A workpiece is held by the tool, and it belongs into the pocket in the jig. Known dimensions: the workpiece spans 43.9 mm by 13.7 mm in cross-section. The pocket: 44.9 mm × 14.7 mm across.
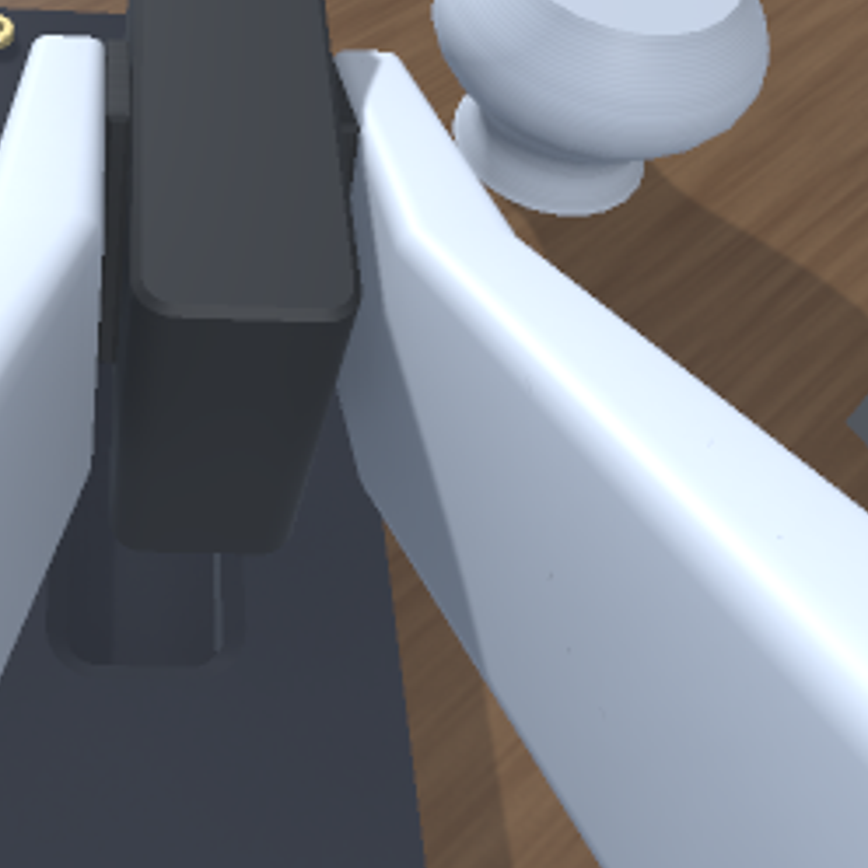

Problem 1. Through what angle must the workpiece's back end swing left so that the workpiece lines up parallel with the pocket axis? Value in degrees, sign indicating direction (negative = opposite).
0

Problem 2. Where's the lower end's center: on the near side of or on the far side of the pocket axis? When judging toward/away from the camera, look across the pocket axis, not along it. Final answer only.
Near side

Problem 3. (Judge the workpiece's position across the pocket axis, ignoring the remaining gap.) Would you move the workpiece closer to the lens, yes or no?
No

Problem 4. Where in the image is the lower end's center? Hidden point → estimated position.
(194, 313)

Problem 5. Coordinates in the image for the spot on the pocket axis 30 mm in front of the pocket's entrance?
(168, 261)

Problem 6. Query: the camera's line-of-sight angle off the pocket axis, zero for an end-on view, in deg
31 deg

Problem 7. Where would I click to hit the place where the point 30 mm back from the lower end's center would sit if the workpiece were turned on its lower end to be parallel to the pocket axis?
(234, 54)
